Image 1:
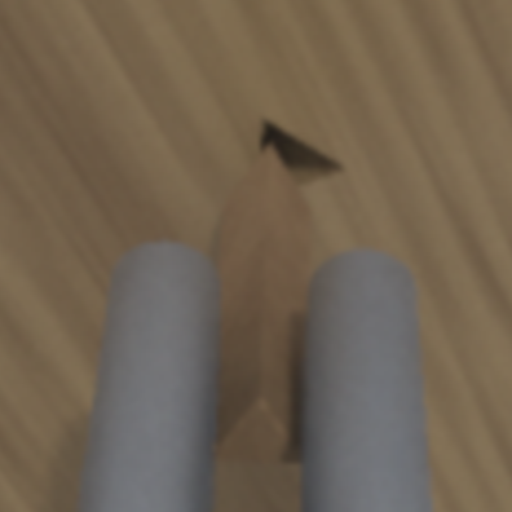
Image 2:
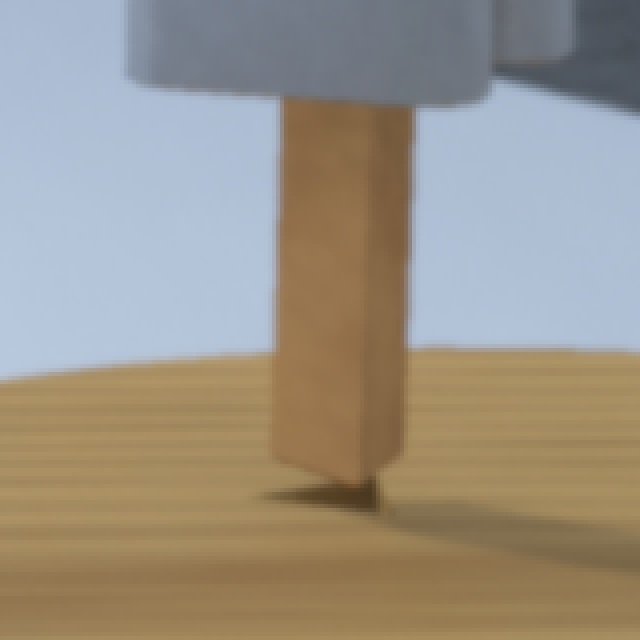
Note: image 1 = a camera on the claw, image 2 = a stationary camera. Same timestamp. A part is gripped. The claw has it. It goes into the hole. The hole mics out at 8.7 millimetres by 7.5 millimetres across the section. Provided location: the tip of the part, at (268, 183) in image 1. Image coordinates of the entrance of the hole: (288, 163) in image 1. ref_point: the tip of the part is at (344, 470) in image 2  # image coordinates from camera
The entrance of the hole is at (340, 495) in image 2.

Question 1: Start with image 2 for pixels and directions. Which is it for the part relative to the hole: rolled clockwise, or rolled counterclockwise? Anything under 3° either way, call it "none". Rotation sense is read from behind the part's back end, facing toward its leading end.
clockwise
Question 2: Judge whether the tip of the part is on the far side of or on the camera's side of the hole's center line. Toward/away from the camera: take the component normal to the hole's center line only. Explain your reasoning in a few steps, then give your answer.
Image 2: leading end at (344, 470), hole at (340, 495)
Image 1: leading end at (268, 183), hole at (288, 163)
Let g be the gap along the axis, d the offset away from image 2's camera, and s the offset to the right in image 2
s ≈ 0.2 mm
In image 2 it looks 1.4 mm out along the axis: 0.97 g + 0.26 d = 1.4
In image 1 it looks -1.7 mm across the axis (right is positive): 0.95 d + 0.31 s = -1.7
Solving: g = 1.9 mm, d = -1.9 mm
=> camera's side
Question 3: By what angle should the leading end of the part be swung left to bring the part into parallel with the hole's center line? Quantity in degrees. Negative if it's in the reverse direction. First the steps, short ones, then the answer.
Leading end at (344, 470)
10 mm back along its center line: (350, 288)
If it were straight, that would be at (347, 288)
The difference has a component of 2.1 px right
At about 18.69 px/mm, that's 2.1 / 18.69 = 0.1 mm
Its back end leans asin(0.1 / 10) = 1° that way, so its leading end points left
=> -1
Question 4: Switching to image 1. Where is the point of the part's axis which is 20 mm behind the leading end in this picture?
(262, 335)
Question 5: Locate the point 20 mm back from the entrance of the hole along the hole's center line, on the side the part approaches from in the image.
(286, 310)
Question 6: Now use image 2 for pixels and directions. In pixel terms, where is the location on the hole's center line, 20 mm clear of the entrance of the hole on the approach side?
(348, 133)
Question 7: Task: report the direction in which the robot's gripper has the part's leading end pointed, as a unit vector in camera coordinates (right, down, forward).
[-0.02, 0.99, 0.16]
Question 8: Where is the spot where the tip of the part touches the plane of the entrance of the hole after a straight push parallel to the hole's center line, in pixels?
(343, 504)
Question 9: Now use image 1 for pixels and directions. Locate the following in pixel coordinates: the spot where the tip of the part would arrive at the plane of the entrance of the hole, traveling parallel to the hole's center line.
(268, 170)
